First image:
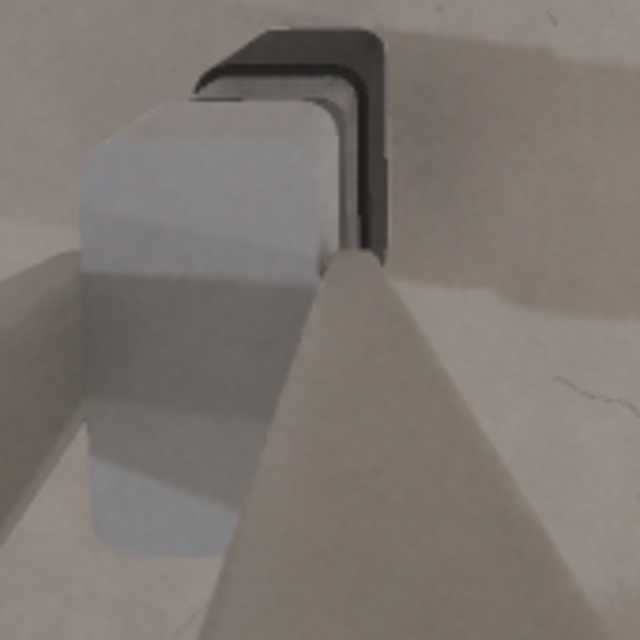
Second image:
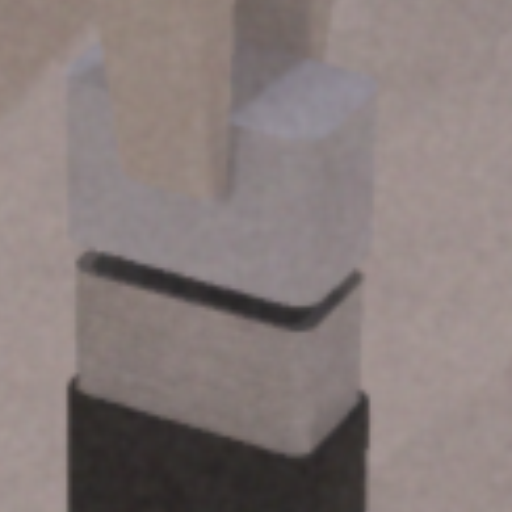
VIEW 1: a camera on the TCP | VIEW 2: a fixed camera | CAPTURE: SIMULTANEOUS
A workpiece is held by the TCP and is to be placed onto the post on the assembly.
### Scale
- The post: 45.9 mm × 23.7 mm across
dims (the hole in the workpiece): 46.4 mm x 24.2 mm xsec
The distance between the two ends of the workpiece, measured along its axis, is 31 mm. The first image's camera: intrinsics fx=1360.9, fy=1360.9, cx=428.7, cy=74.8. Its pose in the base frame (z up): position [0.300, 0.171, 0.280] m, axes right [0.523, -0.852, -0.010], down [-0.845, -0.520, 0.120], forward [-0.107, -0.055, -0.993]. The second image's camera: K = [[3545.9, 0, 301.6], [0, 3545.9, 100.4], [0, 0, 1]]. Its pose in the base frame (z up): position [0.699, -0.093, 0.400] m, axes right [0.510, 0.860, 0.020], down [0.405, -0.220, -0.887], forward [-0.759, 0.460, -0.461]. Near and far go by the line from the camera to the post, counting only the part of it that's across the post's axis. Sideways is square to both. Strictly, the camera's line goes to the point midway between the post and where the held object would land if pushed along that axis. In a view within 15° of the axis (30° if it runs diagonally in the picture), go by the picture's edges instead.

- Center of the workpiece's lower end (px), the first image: (242, 278)
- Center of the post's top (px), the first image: (262, 261)
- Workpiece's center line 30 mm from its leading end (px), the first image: (204, 348)
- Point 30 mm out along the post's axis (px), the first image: (228, 327)
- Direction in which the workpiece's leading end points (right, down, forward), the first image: [0.01, -0.11, 0.99]
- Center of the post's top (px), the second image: (219, 270)
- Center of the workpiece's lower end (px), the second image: (219, 241)
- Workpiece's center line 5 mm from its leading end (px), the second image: (219, 215)
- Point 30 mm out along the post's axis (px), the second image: (220, 114)
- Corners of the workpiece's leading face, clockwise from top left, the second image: (55, 239), (133, 174), (382, 242), (310, 313)
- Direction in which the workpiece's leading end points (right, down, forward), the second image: [-0.02, 0.88, 0.47]
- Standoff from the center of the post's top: 4.2 mm
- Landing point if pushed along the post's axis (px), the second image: (219, 262)
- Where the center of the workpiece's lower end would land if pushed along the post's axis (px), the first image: (246, 270)
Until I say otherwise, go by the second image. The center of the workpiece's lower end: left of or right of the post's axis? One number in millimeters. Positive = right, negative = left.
0.0
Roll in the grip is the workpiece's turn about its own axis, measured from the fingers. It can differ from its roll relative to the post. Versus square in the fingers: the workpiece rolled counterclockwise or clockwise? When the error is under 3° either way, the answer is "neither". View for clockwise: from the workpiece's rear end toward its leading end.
neither
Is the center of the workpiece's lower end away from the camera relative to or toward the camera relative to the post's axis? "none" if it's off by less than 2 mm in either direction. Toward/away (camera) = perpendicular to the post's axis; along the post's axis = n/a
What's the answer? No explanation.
Away
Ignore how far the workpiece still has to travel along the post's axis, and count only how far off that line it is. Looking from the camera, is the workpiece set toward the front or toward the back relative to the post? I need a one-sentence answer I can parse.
It is set toward the back.
